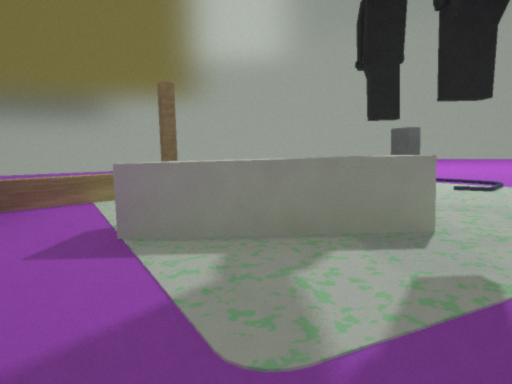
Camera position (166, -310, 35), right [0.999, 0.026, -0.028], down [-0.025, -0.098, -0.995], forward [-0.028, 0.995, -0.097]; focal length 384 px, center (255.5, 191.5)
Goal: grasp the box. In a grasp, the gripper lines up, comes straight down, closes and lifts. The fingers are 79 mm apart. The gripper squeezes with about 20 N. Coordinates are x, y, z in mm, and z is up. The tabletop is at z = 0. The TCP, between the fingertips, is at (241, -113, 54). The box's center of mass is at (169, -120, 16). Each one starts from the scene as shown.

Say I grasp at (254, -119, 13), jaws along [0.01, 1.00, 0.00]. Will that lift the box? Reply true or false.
false

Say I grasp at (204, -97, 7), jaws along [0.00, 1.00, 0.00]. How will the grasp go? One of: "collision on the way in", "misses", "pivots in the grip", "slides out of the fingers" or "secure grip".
collision on the way in

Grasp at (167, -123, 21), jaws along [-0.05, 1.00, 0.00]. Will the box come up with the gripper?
Yes

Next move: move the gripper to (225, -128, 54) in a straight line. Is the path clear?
Yes.

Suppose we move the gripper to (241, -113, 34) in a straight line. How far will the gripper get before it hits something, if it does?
All the way

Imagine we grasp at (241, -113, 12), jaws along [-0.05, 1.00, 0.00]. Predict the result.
It's held firmly, and lifts cleanly.
